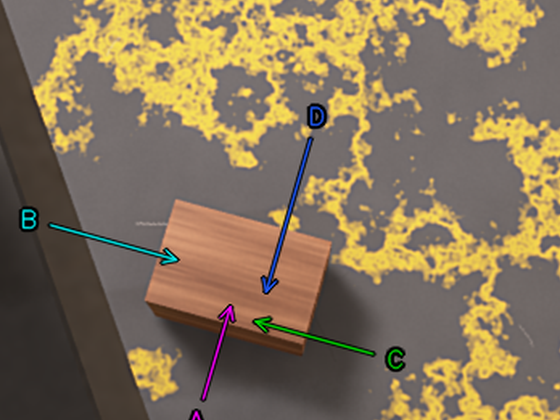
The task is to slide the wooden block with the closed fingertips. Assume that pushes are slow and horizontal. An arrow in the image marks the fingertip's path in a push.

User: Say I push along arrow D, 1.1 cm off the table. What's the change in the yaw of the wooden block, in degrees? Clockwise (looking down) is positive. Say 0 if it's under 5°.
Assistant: 52
